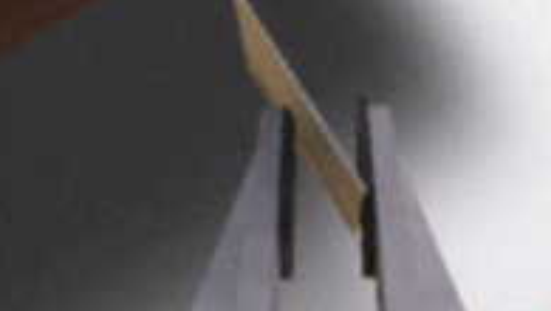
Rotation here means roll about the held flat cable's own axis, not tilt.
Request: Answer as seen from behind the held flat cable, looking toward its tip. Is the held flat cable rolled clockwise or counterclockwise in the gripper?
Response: counterclockwise
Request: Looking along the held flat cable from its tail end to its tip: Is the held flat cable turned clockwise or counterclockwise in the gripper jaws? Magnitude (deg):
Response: counterclockwise, 32°
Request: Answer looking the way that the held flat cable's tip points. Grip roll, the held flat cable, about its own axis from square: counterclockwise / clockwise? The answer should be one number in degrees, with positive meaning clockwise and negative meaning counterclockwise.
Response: -32
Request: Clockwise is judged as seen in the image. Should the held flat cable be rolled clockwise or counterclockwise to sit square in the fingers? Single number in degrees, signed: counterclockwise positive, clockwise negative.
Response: -32
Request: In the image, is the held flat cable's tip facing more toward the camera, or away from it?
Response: away
